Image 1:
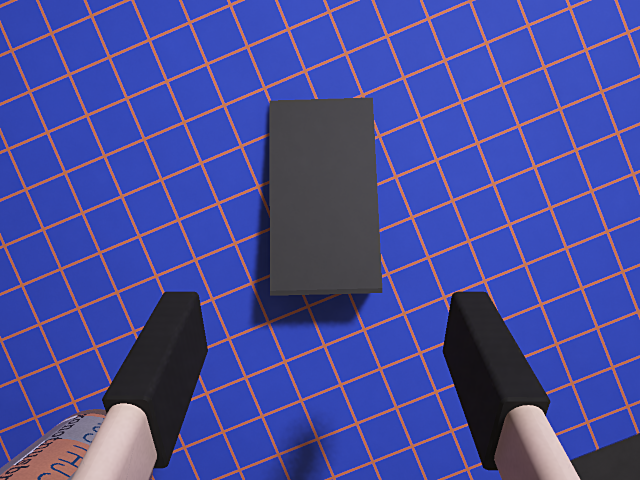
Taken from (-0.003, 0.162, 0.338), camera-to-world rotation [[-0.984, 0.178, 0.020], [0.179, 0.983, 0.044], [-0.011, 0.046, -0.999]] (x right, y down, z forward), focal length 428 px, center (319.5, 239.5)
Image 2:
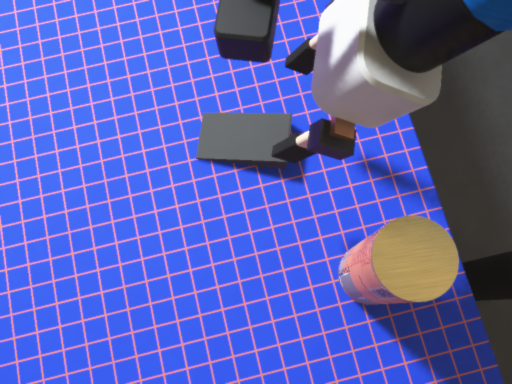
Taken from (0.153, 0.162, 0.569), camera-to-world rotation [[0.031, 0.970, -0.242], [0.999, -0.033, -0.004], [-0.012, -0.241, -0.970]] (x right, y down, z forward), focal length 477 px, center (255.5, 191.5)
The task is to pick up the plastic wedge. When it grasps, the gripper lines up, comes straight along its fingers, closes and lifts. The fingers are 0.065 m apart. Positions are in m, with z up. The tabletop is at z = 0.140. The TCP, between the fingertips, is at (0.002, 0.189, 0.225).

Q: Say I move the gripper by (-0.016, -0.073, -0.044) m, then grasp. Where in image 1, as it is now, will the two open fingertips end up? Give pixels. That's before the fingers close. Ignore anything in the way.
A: (242, 92) and (420, 91)

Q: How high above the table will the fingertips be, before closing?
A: 0.040 m

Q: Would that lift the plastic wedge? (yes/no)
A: no

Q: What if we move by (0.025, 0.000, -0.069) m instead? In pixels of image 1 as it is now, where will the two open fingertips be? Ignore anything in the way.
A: (192, 294) and (343, 295)

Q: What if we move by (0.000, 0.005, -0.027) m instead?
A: (230, 317) and (425, 317)

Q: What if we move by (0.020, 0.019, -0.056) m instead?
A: (203, 345) and (365, 345)

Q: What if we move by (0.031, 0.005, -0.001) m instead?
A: (96, 359) and (334, 359)
